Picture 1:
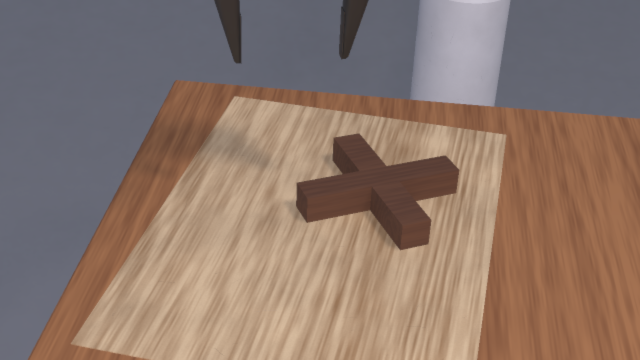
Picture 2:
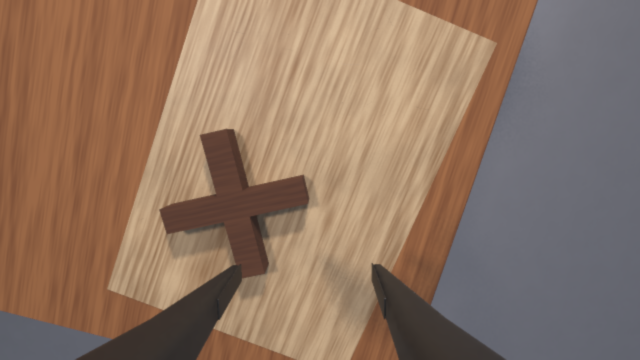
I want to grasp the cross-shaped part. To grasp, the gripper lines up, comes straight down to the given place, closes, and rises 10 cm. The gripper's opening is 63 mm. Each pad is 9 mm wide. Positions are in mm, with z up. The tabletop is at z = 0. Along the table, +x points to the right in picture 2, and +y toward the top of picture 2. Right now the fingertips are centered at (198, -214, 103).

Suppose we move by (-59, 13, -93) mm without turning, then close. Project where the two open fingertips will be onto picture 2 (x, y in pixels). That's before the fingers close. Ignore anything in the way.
(198, 203) and (278, 202)

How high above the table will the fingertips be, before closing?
10 mm

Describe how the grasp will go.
A finger hits the cross-shaped part on the way in.
